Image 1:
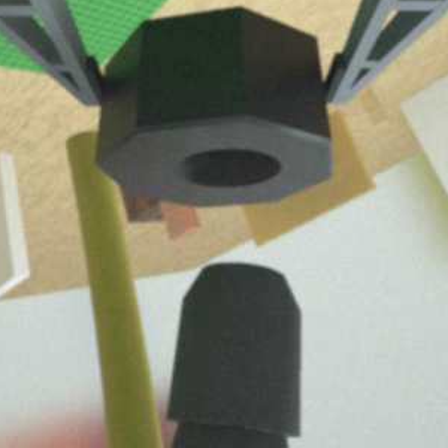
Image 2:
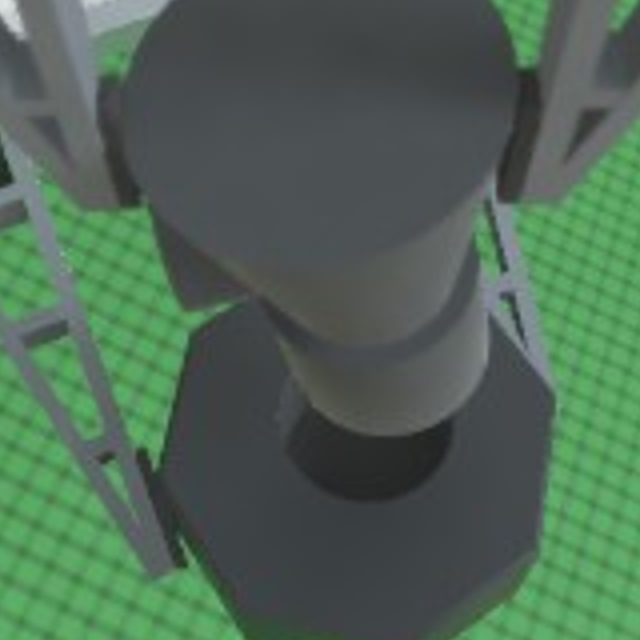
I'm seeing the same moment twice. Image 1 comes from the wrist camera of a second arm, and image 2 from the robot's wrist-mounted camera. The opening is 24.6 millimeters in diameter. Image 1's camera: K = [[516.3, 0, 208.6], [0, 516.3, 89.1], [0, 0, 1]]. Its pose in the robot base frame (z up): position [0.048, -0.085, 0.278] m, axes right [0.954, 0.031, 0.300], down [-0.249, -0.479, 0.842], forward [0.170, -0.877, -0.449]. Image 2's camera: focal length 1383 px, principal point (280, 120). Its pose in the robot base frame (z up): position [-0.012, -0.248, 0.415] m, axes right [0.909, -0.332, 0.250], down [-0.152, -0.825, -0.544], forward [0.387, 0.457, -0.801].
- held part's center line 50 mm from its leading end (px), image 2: (335, 157)
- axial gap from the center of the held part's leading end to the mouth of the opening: 23.1 mm
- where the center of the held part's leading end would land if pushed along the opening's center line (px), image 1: (238, 171)
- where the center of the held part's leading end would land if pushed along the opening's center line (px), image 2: (387, 416)
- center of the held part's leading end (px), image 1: (243, 275)
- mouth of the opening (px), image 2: (366, 414)
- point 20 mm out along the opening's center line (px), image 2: (370, 365)
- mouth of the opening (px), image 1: (228, 169)
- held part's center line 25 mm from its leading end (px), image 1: (233, 414)

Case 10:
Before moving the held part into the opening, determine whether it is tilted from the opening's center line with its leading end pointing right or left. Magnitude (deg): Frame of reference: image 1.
right, 7°

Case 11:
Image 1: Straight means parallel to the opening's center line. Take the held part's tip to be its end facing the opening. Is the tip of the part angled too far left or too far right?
Too far right

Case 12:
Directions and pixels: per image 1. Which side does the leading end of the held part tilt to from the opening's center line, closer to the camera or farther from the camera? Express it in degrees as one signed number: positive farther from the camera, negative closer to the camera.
6
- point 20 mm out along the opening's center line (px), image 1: (230, 259)

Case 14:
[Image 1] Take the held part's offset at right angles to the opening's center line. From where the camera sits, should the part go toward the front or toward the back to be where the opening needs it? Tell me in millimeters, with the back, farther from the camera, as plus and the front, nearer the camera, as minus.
-1.4 mm

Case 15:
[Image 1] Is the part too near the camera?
No

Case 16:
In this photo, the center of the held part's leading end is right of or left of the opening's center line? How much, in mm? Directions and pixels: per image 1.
right, 2.5 mm
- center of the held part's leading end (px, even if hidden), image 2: (394, 358)
